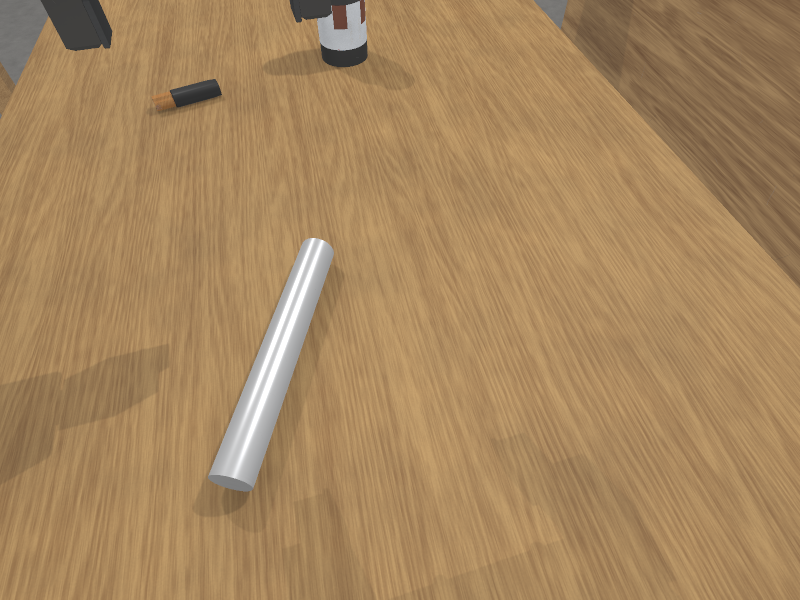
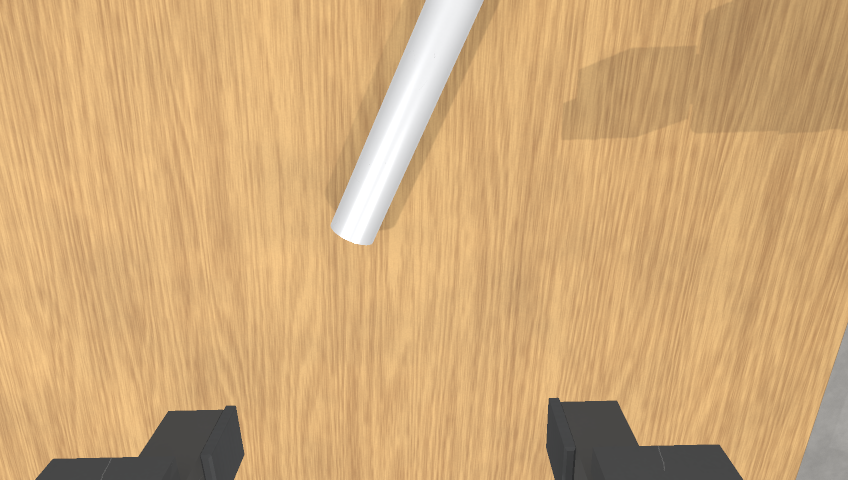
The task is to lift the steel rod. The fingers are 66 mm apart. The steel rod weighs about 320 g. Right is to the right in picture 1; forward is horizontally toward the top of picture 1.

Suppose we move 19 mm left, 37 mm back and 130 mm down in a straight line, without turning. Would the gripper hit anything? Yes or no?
Yes
